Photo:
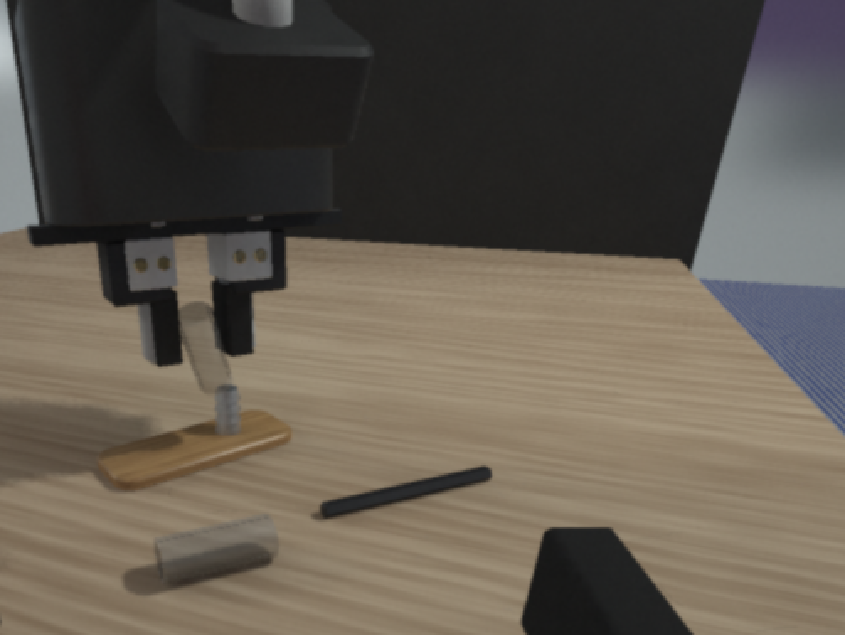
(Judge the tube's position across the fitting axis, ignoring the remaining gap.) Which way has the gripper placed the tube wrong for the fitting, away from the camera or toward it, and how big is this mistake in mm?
Toward the camera, 8 mm.

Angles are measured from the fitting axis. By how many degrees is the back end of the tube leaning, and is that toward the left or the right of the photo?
12°, toward the left.

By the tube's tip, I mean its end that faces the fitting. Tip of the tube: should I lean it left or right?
Left.

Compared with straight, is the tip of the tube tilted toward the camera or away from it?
The tip is tilted 23° away from the camera.

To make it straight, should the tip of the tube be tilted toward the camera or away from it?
The tip should be tilted 23° toward the camera.

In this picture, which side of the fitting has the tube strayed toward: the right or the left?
It has strayed toward the left.

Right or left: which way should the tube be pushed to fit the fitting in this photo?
It should be pushed to the right.
